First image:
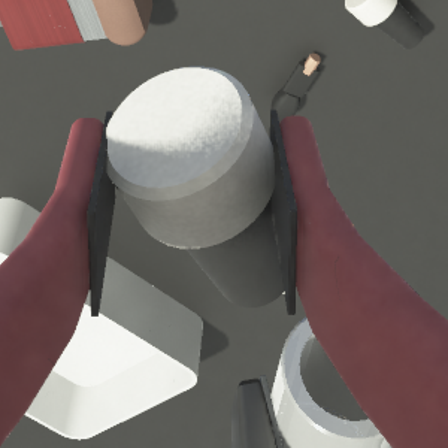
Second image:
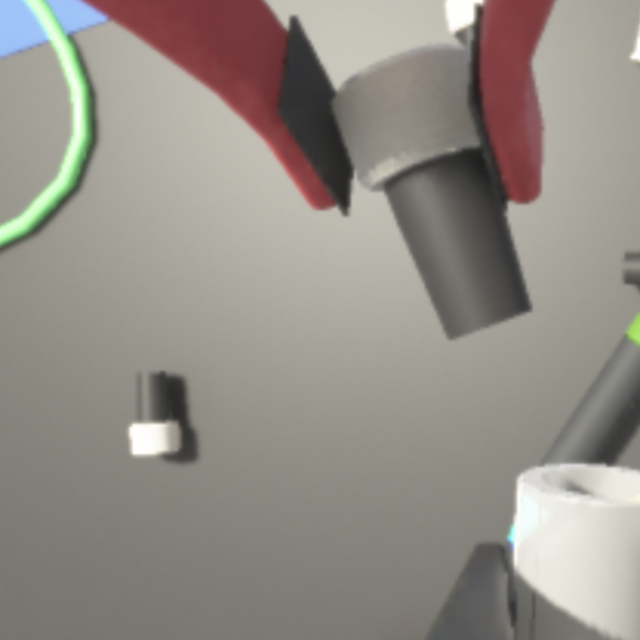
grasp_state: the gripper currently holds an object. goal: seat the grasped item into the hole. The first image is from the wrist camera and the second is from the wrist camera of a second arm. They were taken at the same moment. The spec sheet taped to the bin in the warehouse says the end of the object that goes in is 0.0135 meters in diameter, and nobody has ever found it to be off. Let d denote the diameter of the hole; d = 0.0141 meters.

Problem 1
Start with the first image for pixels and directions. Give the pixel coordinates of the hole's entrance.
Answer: (347, 370)
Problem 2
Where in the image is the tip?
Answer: (255, 268)
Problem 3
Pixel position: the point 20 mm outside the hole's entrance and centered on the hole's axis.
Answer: (374, 297)
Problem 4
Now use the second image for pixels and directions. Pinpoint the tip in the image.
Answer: (490, 325)
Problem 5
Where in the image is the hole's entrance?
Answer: (599, 481)
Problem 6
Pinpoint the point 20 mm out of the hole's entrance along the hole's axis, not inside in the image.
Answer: (612, 314)
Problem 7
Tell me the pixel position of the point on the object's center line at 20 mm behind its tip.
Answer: (436, 173)
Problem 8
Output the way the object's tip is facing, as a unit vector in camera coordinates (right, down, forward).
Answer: [0.34, 0.94, 0.05]
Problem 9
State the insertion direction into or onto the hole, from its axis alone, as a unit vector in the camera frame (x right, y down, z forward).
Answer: [-0.06, 0.99, 0.12]
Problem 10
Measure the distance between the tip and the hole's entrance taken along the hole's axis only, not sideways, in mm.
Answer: 17
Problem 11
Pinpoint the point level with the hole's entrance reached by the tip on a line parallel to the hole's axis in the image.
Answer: (482, 460)
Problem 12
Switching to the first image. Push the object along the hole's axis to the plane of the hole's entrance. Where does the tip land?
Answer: (242, 332)
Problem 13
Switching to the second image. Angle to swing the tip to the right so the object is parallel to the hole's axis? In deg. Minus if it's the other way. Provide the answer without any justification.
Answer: -23
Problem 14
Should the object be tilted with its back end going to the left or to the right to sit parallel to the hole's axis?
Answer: right
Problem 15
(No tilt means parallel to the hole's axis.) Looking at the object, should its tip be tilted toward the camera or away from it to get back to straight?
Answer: away
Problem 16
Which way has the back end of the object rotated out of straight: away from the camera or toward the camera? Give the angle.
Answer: Away from the camera, 2°
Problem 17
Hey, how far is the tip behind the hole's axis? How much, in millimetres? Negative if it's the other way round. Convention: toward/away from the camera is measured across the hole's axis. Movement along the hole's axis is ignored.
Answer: +7
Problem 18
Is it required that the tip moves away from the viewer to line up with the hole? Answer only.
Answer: no
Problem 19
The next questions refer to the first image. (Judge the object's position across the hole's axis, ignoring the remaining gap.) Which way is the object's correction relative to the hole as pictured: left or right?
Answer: Right
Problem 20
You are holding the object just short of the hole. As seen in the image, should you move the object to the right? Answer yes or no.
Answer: Yes
